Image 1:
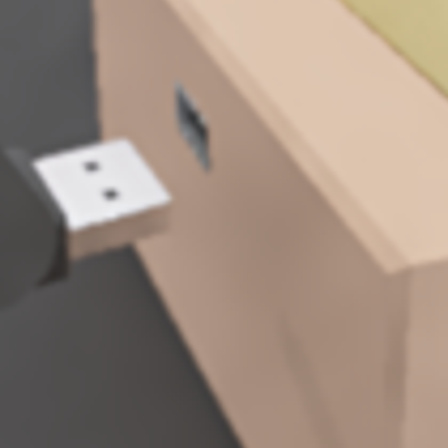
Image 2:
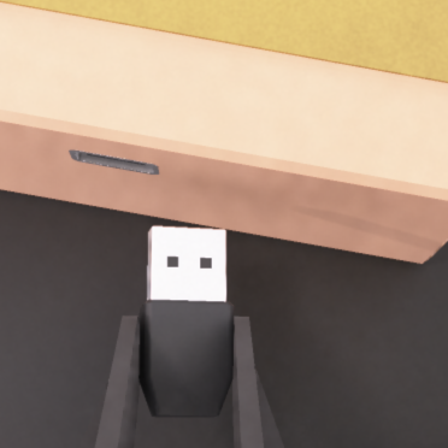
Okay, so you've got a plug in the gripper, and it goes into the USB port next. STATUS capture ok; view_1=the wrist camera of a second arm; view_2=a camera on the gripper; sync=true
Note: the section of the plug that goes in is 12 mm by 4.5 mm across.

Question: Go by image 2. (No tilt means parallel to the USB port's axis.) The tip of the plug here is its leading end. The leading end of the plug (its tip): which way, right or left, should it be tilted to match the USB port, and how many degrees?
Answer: Right, 9.6°
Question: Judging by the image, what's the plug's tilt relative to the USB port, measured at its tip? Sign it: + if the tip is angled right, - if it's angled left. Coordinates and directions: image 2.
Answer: -9.6°
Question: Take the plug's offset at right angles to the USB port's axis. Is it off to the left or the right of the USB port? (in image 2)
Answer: right
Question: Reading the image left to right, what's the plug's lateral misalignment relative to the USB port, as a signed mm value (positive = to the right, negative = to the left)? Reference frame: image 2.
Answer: +13.5 mm
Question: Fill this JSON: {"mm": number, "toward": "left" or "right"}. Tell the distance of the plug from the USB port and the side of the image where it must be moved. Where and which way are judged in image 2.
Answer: {"mm": 13.5, "toward": "left"}
